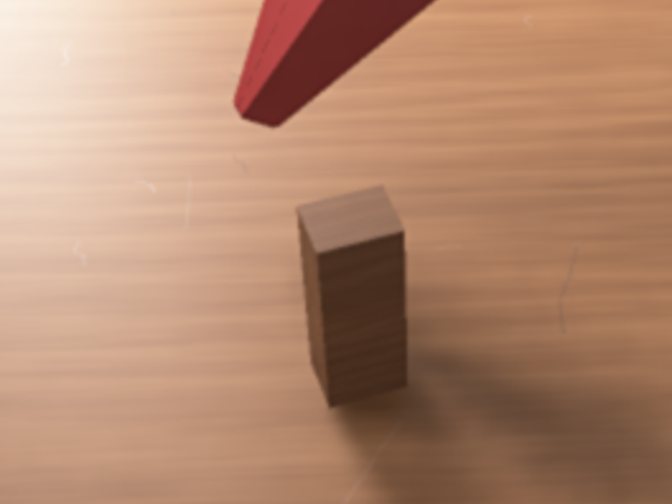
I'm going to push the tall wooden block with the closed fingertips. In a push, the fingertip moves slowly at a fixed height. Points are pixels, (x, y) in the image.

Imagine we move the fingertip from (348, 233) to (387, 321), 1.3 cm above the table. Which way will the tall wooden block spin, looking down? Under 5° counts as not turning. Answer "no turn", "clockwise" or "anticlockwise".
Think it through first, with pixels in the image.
In the image, it goes mostly down.
The center of mass is at (354, 300). Projected to the push's height, it's at (357, 343).
The push's line passes right of the center of mass.
Pushing down, right of the center of mass, turns it clockwise.
Answer: clockwise
